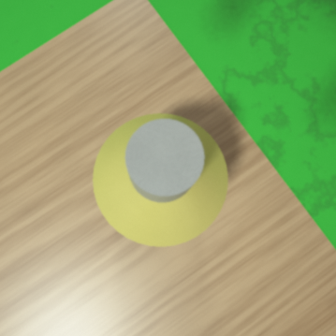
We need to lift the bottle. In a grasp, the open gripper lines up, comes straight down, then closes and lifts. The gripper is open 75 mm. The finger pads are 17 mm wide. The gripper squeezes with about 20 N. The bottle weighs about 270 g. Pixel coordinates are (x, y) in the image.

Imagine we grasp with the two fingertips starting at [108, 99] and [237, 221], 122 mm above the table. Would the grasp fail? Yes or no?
No
